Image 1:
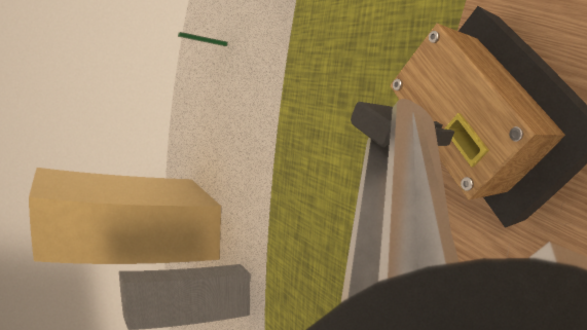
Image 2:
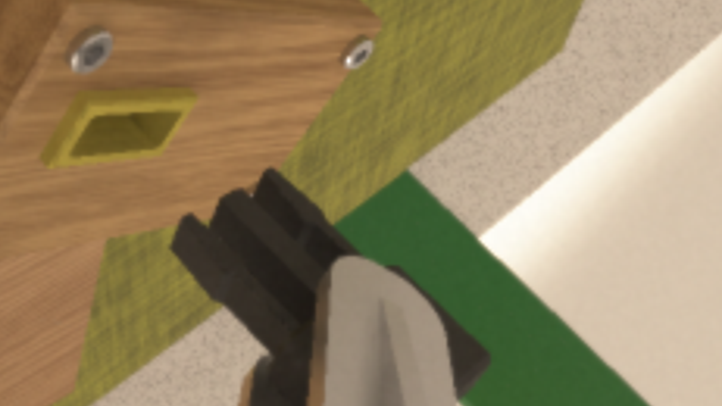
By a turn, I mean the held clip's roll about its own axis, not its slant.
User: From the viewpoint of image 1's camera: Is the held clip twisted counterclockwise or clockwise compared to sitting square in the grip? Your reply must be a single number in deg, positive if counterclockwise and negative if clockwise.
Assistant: 23
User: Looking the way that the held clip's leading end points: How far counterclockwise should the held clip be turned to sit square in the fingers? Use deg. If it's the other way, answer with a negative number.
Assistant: -23
